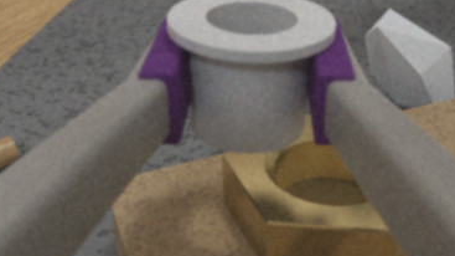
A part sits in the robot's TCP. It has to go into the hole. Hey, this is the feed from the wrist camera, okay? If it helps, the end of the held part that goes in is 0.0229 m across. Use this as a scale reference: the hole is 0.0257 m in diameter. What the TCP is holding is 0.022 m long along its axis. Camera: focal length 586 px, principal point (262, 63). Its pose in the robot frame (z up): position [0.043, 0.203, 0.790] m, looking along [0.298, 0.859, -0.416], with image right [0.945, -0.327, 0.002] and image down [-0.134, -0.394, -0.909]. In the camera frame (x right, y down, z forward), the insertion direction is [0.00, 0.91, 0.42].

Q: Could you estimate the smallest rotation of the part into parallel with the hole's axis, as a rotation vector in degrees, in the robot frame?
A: [-2, -2, 0]
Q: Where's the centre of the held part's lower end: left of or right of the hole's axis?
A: left
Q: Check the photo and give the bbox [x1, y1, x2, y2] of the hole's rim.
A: [273, 132, 391, 199]
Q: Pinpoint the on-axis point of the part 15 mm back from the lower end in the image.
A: (250, 53)
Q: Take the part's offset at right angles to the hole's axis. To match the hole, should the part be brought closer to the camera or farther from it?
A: Farther
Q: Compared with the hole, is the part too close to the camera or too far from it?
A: Too close
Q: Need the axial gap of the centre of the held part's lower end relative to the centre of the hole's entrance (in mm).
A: 13.1 mm
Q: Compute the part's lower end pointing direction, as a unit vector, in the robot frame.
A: [-0.04, 0.03, -1.00]
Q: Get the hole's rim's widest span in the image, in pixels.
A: 119 px
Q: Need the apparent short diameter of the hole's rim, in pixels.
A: 67 px
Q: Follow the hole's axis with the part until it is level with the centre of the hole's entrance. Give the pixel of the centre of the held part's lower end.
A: (248, 175)
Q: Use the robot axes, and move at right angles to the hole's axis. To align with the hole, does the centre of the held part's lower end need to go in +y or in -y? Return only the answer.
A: -y
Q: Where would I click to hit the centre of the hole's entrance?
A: (331, 162)
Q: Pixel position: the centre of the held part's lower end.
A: (247, 121)
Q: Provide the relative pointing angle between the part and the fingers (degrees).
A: 89 deg
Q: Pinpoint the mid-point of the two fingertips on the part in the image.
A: (251, 49)
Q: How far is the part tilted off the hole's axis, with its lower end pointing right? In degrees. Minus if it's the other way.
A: -3
